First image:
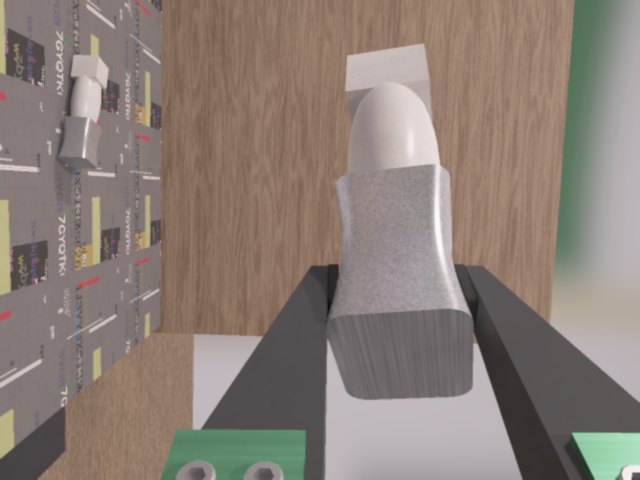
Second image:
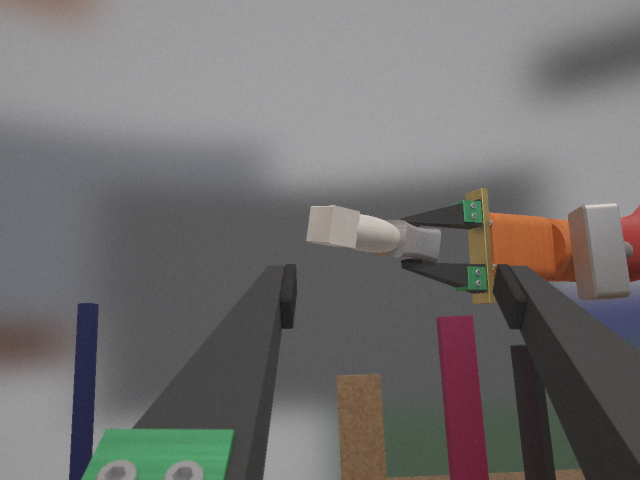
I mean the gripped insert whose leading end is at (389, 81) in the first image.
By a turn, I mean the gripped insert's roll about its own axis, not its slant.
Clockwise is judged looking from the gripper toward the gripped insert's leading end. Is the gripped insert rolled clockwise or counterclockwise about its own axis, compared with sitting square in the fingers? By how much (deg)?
10° counterclockwise
